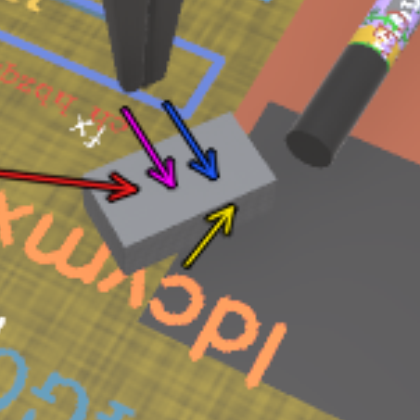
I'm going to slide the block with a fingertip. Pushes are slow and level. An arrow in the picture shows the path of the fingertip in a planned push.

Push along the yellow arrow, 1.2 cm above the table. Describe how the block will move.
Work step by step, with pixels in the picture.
The push goes from (186, 264) to (231, 208).
In the picture, it goes mostly up.
The center of mass is at (178, 193). Projected to the push's height, it's at (178, 187).
The push's line passes right of the center of mass.
Pushing up, right of the center of mass, turns it counterclockwise.
Answer: It slides, and turns counterclockwise by about 10° (seen from above).
